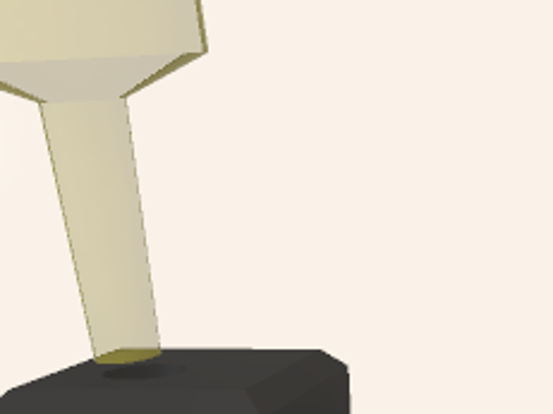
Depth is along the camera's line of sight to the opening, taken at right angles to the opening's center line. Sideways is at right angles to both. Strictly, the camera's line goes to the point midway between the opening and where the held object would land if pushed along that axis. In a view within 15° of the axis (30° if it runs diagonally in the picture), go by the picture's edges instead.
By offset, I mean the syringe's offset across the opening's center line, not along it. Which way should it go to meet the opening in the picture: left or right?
Right
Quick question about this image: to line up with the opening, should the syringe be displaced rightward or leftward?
It should be displaced rightward.
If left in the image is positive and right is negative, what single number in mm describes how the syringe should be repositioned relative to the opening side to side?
-1.1 mm
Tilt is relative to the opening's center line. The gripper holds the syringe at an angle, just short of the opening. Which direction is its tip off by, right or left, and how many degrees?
Right, 4 degrees
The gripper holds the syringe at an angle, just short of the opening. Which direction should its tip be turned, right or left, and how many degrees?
Left, 4 degrees
